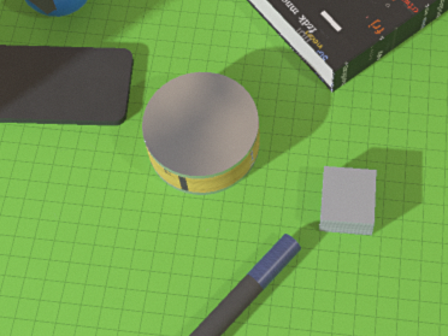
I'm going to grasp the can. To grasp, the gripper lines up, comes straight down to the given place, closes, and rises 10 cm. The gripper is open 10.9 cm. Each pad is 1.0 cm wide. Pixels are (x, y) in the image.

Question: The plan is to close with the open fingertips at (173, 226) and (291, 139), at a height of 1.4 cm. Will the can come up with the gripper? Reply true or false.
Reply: false
